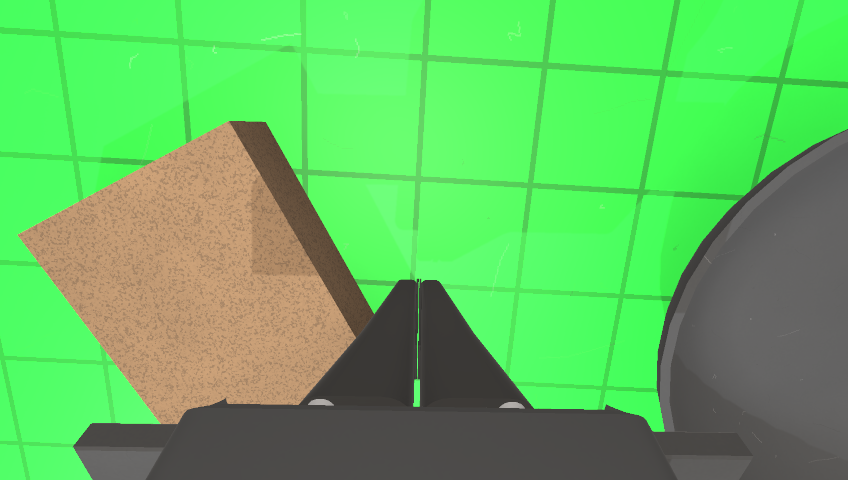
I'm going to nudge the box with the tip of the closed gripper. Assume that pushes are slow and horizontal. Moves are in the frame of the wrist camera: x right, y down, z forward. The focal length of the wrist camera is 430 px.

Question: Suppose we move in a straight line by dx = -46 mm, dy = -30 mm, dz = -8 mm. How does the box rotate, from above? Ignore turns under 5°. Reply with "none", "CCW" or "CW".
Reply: CCW
